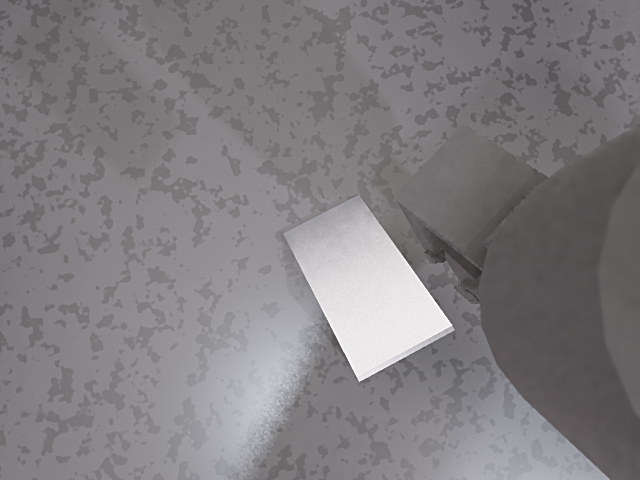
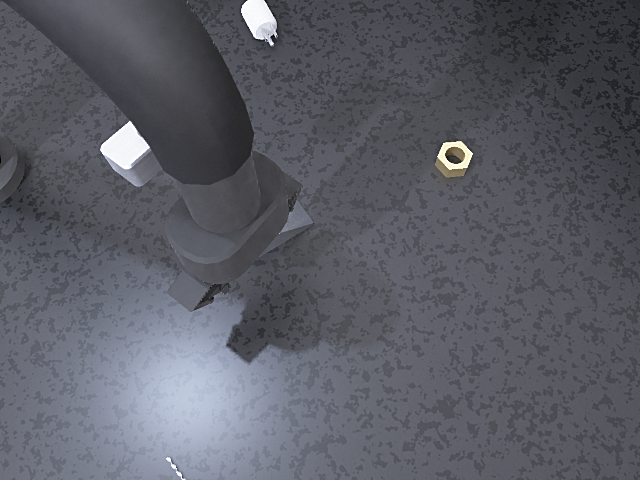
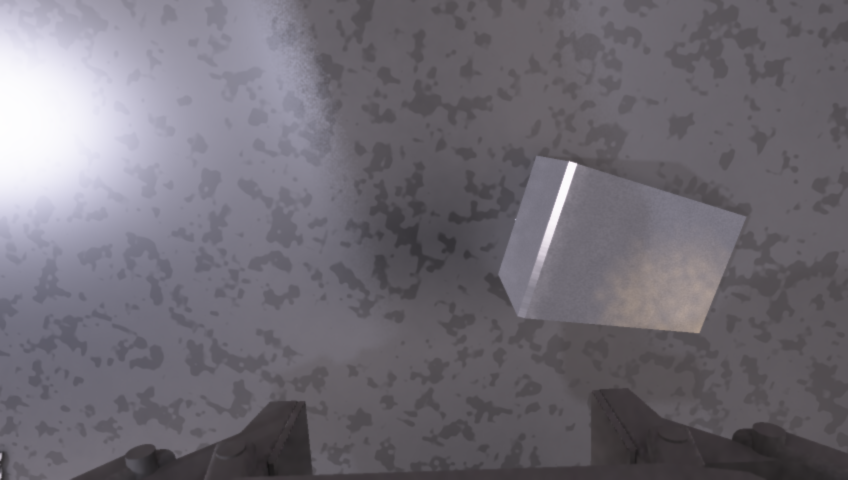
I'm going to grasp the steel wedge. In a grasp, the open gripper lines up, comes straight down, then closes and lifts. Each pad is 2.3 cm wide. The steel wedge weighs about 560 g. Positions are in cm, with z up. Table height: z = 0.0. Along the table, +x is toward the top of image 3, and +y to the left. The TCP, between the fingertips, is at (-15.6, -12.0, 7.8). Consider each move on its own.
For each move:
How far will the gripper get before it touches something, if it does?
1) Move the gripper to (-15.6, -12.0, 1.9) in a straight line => About 4.1 cm
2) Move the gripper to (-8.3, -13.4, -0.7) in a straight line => About 5.0 cm
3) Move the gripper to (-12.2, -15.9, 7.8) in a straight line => All the way
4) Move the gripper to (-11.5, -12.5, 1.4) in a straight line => About 4.4 cm
